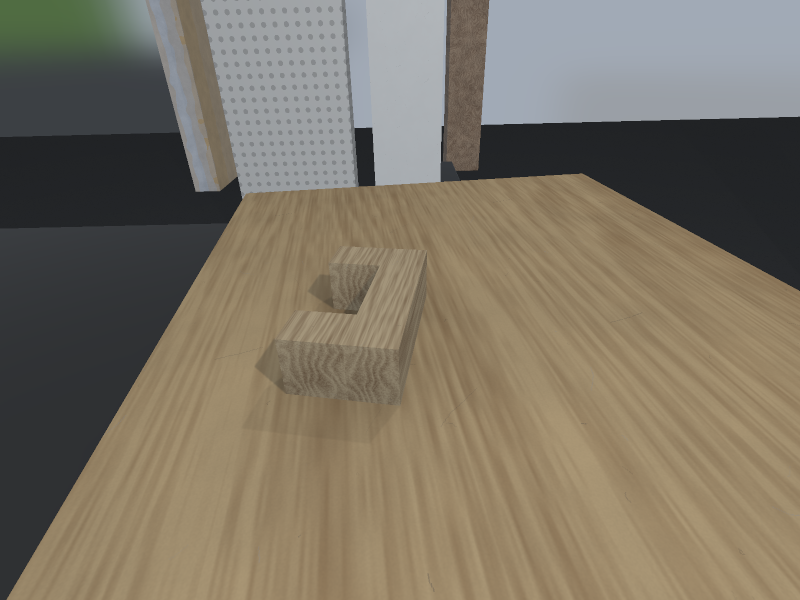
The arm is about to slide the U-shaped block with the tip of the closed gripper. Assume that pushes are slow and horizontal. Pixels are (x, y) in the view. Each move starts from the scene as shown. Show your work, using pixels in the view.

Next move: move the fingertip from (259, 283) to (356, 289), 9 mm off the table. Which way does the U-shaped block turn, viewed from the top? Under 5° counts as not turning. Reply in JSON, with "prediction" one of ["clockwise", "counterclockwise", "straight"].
Center of mass: (374, 313)
Looking along the push, its line passes 28 mm left of the center of mass.
Pushing on the left turns it clockwise.
Answer: {"prediction": "clockwise"}

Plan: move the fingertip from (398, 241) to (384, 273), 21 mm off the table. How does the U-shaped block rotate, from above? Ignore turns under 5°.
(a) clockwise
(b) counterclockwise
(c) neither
Center of mass: (374, 313)
The line of the push goes through the center of mass.
That leaves almost no lever to turn it.
Answer: c
